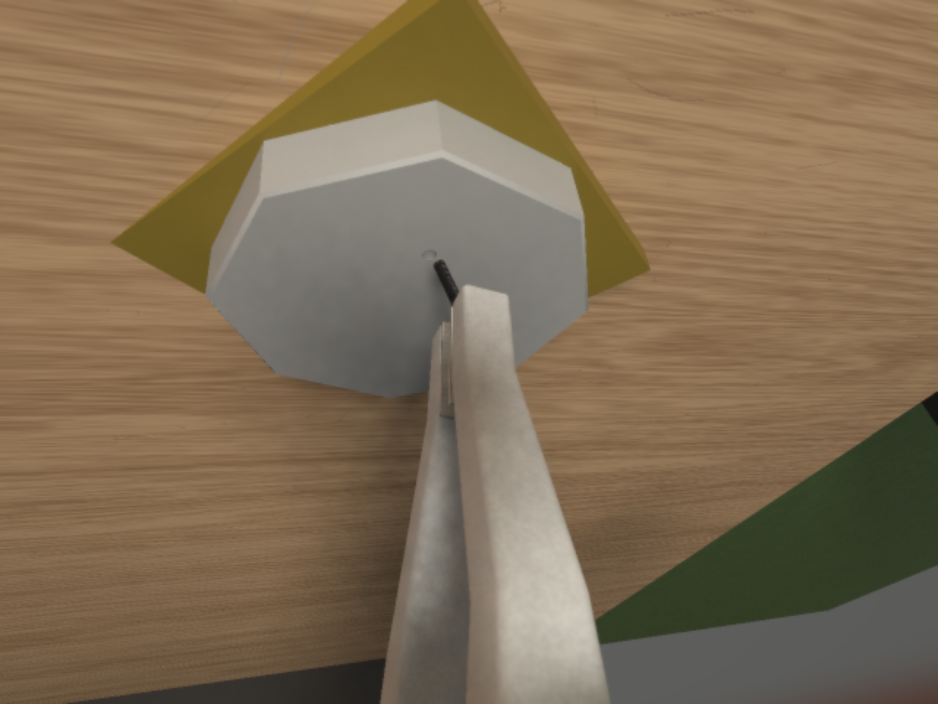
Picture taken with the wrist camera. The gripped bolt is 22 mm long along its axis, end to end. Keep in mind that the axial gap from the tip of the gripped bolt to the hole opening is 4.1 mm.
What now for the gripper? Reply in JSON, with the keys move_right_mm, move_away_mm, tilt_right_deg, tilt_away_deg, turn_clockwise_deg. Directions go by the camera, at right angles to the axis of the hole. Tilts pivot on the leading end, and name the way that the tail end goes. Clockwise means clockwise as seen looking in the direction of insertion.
{"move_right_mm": -2.0, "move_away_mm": 1.1, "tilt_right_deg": -14, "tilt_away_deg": 4, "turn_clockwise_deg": 0}
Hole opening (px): x=429, y=254
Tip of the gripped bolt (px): x=438, y=264
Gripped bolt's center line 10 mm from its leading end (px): x=453, y=293
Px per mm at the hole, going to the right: 4.1
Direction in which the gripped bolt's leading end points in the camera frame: [-0.35, -0.75, 0.56]
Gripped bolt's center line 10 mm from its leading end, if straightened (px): x=442, y=297
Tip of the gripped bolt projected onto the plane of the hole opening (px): x=437, y=250
